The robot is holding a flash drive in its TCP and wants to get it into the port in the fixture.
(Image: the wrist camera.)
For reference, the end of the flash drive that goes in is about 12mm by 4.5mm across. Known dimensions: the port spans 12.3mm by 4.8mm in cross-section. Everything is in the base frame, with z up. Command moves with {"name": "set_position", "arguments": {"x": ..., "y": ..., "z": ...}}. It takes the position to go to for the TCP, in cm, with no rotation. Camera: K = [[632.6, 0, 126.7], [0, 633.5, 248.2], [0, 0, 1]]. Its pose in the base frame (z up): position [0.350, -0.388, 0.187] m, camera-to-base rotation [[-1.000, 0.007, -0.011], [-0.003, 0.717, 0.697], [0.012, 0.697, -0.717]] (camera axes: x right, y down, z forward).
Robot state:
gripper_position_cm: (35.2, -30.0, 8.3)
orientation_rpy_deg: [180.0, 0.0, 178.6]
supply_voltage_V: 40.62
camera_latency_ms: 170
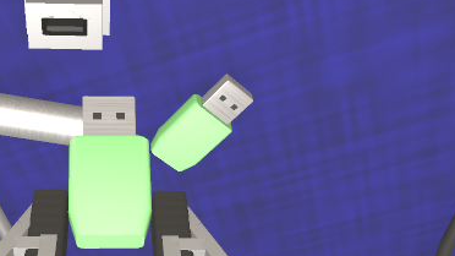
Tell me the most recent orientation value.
[180.0, 0.0, 178.6]

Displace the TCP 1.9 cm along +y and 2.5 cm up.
{"name": "set_position", "arguments": {"x": 35.2, "y": -28.1, "z": 10.8}}

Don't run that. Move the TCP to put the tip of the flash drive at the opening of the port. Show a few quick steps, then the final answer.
Now at (35.2, -30.0, 8.3)
Move by (1.2, -0.2, -3.4)
x: 35.2 + 1.2 = 36.4
y: -30.0 - 0.2 = -30.2
z: 8.3 - 3.4 = 4.9
Final answer: {"name": "set_position", "arguments": {"x": 36.4, "y": -30.2, "z": 4.9}}
